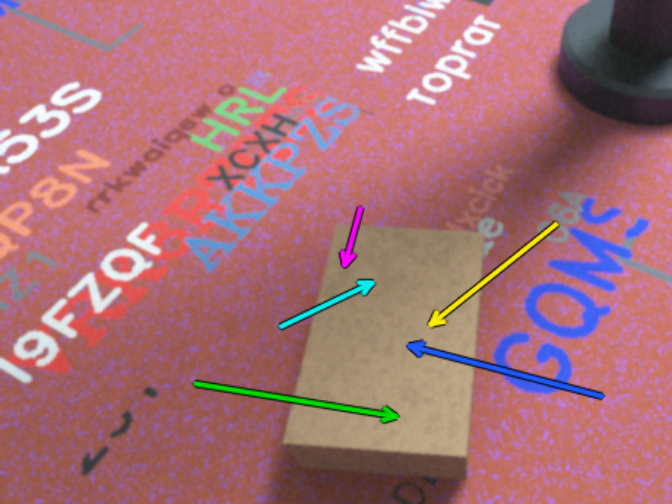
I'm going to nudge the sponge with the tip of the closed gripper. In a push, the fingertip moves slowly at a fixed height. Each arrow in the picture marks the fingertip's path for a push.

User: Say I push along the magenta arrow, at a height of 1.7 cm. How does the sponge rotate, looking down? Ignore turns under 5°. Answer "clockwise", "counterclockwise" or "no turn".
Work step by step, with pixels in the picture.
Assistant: The push goes from (360, 208) to (344, 264).
In the picture, it goes mostly down.
The center of mass is at (397, 344). Projected to the push's height, it's at (396, 338).
The push's line passes left of the center of mass.
Pushing down, left of the center of mass, turns it counterclockwise.
Answer: counterclockwise
